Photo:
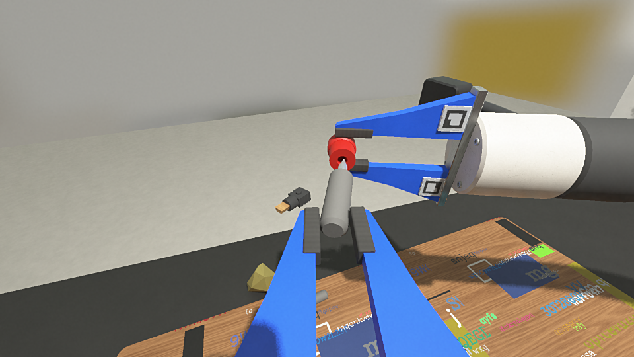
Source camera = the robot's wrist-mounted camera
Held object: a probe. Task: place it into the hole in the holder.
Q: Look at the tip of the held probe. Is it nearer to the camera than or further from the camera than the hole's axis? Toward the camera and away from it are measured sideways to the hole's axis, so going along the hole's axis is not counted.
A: Nearer
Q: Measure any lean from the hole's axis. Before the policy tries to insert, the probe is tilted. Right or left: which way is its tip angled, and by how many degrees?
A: Right, 7 degrees
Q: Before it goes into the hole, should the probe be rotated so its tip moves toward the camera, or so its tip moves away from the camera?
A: It should be rotated so its tip moves away from the camera.
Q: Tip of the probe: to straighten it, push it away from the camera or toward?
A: Away
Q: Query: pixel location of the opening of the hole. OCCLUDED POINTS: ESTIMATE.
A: (342, 160)
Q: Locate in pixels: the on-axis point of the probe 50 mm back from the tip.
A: (335, 215)
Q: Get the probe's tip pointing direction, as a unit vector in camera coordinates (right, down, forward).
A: [0.17, -0.61, 0.78]
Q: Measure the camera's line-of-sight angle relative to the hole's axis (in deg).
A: 31°
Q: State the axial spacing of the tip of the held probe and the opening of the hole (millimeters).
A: 10.0 mm
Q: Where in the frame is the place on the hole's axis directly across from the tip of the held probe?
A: (342, 168)
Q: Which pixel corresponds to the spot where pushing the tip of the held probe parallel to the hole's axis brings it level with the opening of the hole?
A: (343, 152)
